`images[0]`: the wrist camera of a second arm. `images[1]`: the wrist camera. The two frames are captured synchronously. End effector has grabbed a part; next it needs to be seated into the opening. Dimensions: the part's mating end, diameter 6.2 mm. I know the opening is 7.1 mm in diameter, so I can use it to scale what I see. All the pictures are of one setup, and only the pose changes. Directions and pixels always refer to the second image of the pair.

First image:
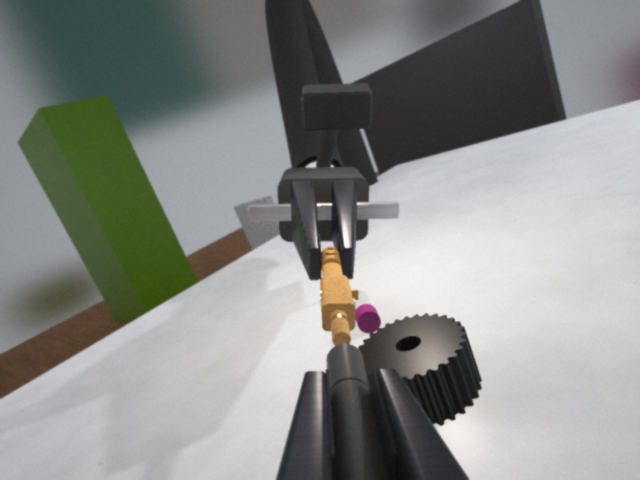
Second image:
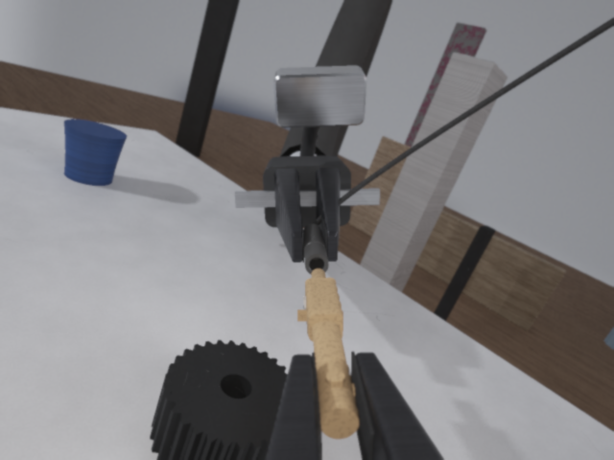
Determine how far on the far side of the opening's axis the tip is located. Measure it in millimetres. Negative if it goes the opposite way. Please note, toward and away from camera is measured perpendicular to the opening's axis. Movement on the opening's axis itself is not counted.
0.0

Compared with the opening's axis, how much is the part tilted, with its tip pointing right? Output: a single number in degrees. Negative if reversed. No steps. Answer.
0

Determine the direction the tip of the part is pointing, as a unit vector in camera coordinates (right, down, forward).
[-0.03, -0.30, 0.95]

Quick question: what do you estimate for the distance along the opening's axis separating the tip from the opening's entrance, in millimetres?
11.1

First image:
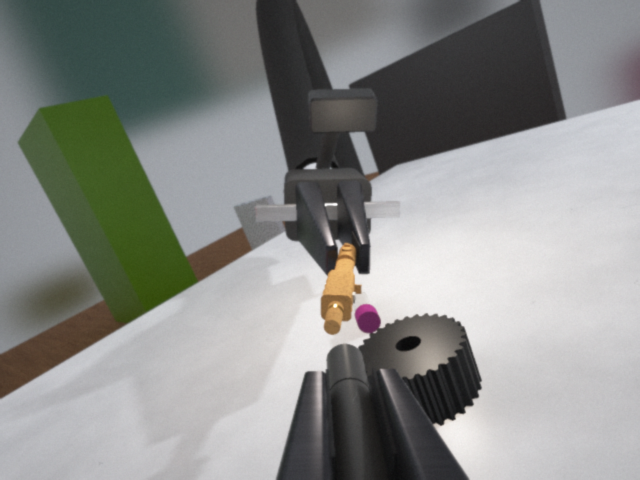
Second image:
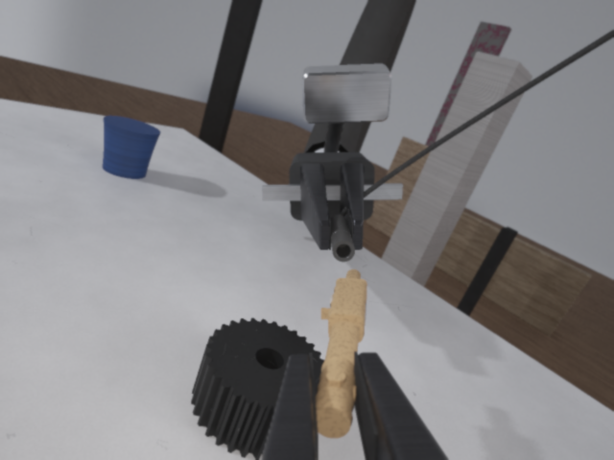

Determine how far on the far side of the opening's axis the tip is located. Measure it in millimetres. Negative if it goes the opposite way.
2.8

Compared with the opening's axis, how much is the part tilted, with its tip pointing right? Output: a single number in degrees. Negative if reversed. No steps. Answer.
9

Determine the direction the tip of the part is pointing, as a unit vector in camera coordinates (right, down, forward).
[0.17, -0.30, 0.94]

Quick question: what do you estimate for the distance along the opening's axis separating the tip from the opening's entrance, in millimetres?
23.4

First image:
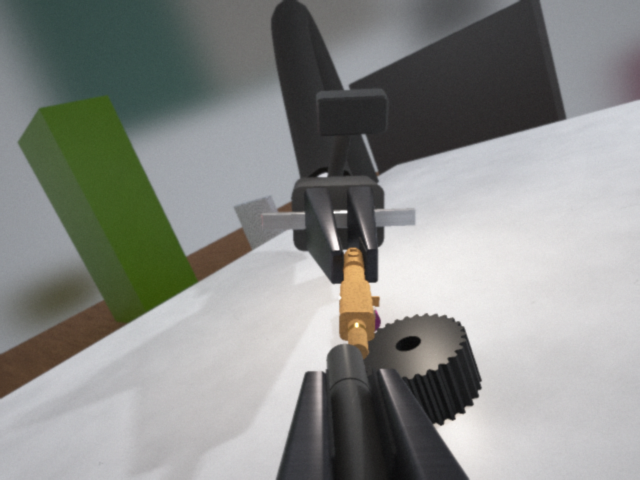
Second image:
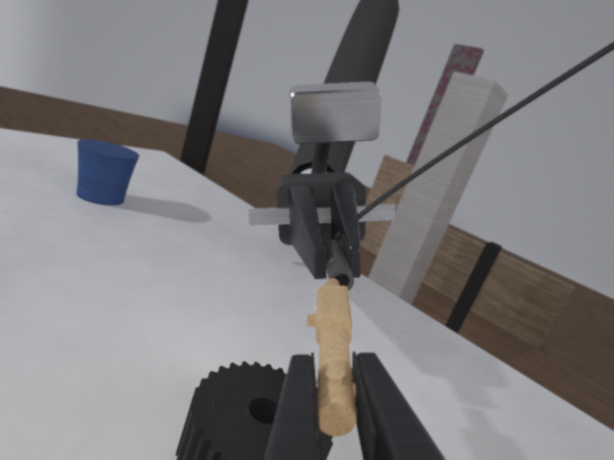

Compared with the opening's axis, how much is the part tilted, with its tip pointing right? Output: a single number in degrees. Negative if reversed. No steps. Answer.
4

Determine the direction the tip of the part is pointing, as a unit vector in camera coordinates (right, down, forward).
[0.05, -0.24, 0.97]

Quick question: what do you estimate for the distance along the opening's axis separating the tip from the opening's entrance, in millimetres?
3.5

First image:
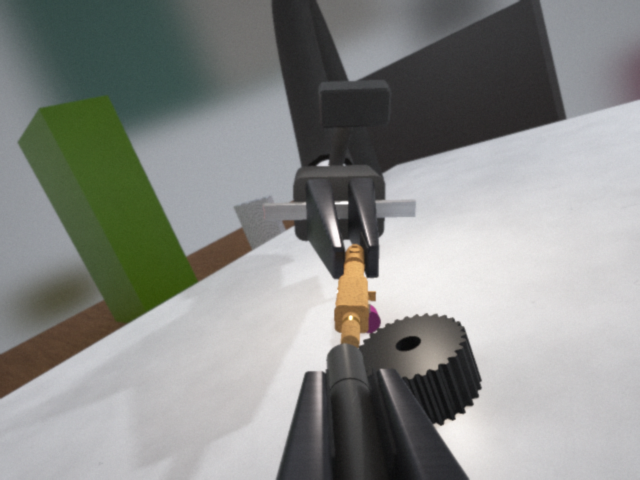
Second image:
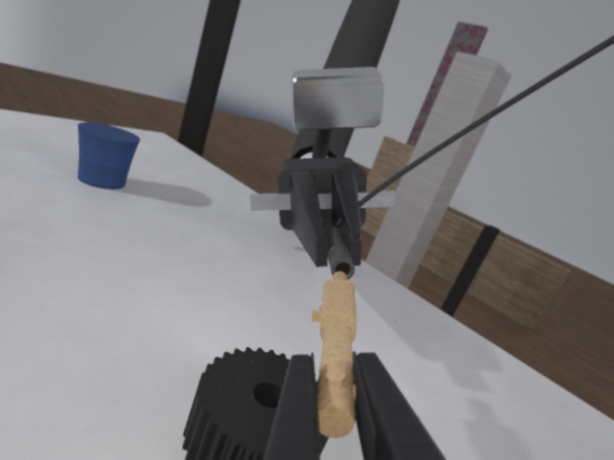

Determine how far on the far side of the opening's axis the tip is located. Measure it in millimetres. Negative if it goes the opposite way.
-0.8

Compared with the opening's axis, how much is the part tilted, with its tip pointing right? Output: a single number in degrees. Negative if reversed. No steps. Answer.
7

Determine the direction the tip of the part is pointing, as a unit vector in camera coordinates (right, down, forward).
[0.09, -0.28, 0.96]

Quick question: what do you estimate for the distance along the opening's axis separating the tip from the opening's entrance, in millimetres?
8.7
